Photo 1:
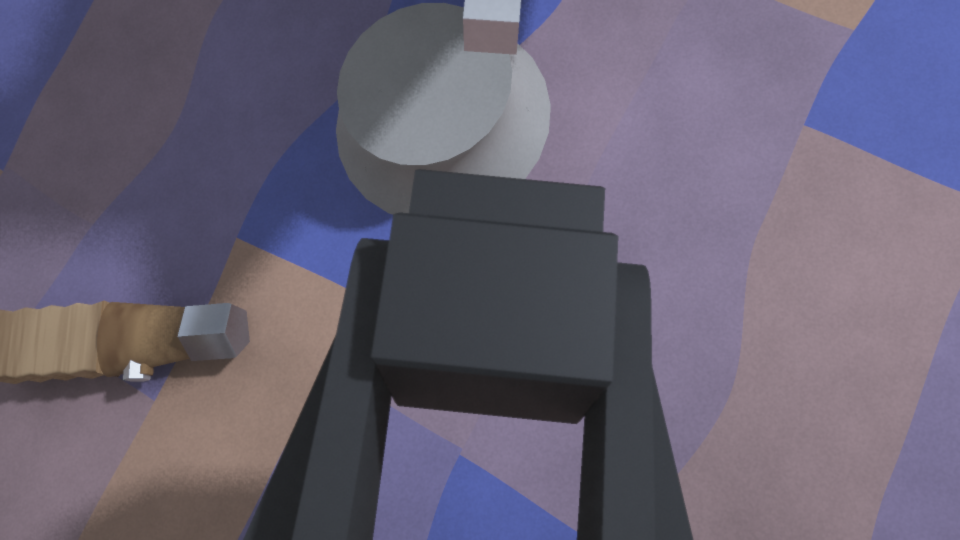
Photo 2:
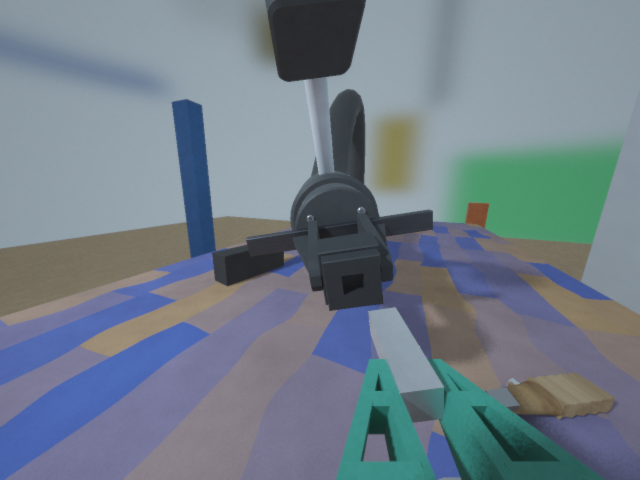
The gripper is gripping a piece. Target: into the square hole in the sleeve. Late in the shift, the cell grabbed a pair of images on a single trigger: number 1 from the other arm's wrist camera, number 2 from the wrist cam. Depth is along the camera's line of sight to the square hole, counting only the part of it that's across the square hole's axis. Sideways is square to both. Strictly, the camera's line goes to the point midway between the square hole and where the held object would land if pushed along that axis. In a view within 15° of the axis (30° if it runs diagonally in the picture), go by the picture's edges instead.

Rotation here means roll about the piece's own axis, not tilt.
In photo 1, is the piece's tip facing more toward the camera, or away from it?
toward
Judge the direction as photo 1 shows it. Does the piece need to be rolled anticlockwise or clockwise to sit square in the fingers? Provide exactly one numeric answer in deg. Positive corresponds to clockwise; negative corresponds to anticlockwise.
-9
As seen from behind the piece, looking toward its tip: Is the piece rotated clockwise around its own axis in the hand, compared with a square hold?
no
